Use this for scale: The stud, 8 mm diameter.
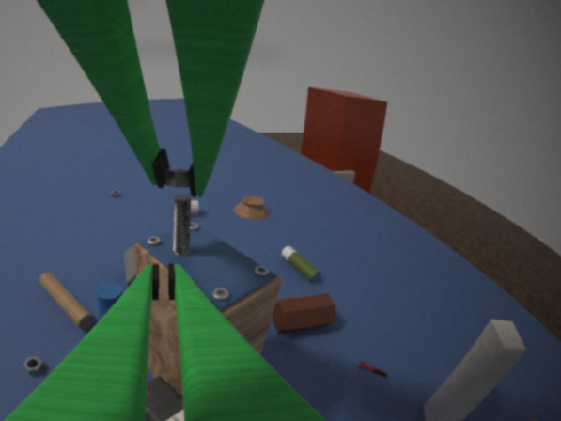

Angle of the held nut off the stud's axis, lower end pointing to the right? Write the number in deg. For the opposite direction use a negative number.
0
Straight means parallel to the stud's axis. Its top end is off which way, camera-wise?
Away from the camera.
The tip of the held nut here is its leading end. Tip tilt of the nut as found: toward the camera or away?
As found, the tip is tilted 15° toward the camera.
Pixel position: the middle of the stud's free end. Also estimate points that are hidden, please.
(182, 196)
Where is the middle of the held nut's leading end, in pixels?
(181, 185)
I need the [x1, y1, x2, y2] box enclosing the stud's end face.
[174, 193, 191, 200]
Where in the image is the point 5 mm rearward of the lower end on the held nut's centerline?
(181, 174)
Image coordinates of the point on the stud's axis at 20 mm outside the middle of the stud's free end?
(183, 153)
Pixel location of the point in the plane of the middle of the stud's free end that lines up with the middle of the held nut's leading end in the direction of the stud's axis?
(181, 194)
